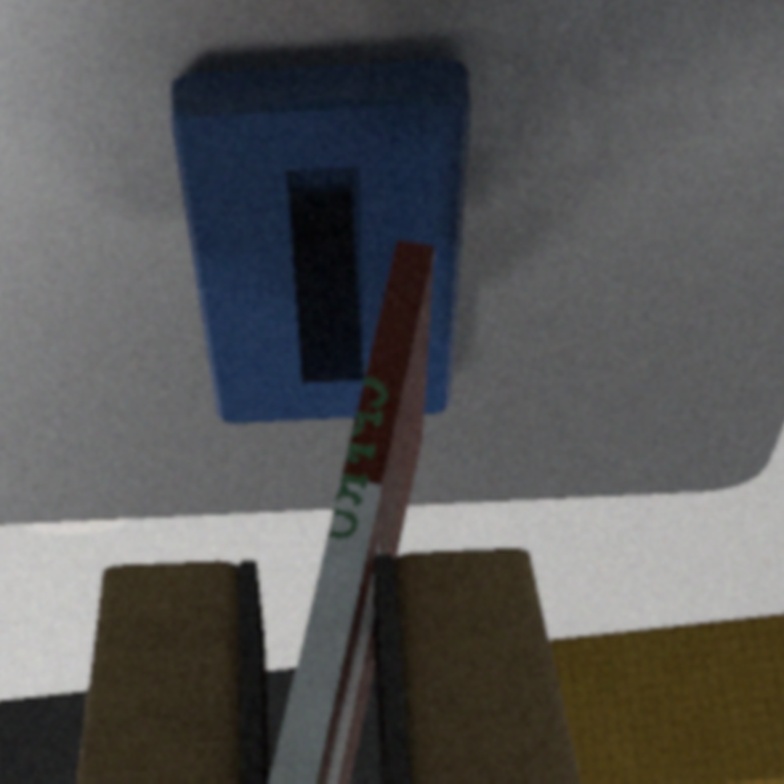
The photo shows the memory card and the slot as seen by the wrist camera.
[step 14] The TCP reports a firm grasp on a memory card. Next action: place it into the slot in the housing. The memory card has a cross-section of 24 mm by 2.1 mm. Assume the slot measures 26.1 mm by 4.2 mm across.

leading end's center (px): (411, 346)
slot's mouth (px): (328, 284)
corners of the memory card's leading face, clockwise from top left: (397, 237), (435, 244), (422, 438), (390, 431)
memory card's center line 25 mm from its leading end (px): (320, 755)
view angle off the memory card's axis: 62°
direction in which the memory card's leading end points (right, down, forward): [0.23, -0.81, 0.54]
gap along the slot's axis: 5 mm
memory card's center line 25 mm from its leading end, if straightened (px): (445, 768)
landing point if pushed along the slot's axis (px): (405, 279)
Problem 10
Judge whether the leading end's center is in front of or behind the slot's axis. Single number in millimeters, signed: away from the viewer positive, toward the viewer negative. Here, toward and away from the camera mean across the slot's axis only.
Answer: 0
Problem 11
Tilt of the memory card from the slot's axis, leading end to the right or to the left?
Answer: right
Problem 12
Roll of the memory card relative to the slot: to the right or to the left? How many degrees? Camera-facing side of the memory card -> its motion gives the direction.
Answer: right, 1°
